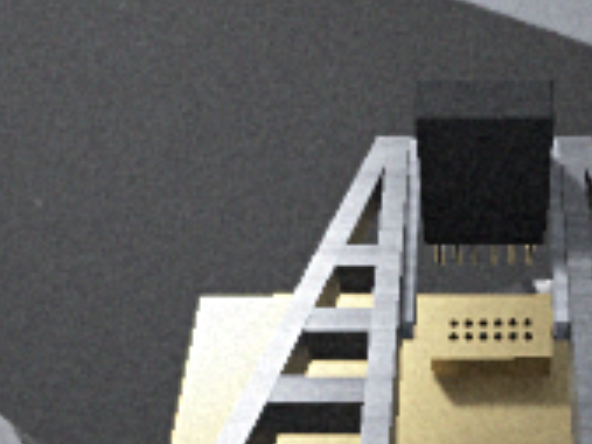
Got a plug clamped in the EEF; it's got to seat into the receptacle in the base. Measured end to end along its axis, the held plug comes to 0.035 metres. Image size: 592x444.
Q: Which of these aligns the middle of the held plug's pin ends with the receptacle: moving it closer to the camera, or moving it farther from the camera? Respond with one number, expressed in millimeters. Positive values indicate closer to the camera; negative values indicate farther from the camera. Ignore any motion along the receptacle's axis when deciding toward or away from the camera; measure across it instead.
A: -4.9
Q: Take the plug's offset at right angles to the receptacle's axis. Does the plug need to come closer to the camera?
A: No.
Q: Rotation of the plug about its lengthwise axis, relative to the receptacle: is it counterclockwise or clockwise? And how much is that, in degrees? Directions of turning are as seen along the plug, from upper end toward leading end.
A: 0°
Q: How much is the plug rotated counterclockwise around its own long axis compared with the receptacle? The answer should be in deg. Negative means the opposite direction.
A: 0
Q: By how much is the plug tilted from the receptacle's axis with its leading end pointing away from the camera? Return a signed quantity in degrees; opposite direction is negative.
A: 0
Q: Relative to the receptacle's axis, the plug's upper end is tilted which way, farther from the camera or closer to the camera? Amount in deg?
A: 0°
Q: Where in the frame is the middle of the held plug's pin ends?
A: (484, 253)
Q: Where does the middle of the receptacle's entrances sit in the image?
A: (490, 329)
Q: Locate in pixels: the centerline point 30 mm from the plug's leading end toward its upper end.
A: (484, 123)
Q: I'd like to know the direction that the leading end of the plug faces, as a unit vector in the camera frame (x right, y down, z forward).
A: [0.00, 0.64, 0.76]
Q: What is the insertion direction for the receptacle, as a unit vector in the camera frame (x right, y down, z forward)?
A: [0.01, 0.65, 0.76]
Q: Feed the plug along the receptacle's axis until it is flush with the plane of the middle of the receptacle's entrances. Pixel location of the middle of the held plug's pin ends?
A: (487, 356)
